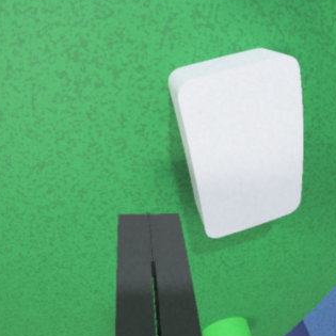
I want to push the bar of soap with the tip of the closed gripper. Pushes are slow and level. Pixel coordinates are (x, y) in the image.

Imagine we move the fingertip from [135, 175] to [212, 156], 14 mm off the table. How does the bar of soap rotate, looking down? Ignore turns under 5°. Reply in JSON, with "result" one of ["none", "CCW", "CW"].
{"result": "none"}
